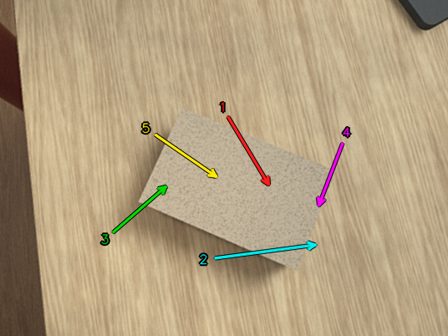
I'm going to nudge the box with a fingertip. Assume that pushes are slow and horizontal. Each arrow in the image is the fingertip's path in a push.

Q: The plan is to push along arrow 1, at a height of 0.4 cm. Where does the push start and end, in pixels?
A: From (228, 117) to (268, 184)

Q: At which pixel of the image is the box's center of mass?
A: (236, 189)

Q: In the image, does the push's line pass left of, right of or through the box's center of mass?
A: Right of it

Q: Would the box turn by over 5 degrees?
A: Yes
